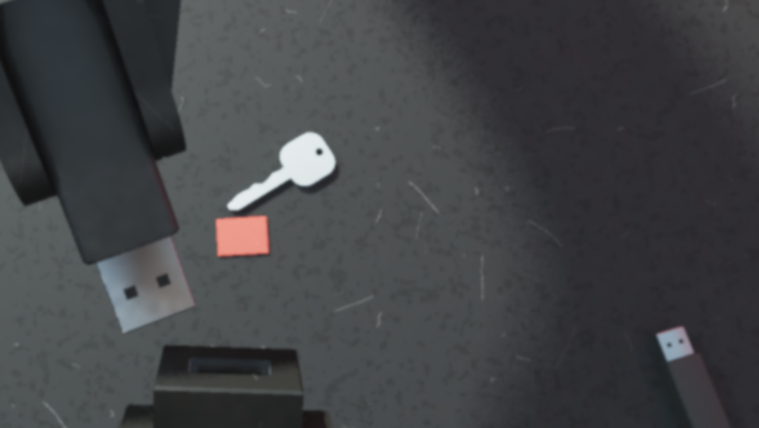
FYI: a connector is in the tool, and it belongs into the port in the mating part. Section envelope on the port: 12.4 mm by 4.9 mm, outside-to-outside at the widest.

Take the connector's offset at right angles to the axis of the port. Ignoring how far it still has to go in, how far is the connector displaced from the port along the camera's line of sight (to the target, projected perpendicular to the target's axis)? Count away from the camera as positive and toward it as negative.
+7 mm
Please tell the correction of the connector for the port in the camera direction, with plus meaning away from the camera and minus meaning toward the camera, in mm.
-7 mm
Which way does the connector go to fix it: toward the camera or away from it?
Toward the camera, 7 mm.
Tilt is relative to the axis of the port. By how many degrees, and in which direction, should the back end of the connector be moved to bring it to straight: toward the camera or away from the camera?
11°, toward the camera
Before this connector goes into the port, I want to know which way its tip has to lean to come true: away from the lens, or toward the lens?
Away from the lens
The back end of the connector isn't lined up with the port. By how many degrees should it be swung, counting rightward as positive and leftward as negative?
+20°
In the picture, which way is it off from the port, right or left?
left
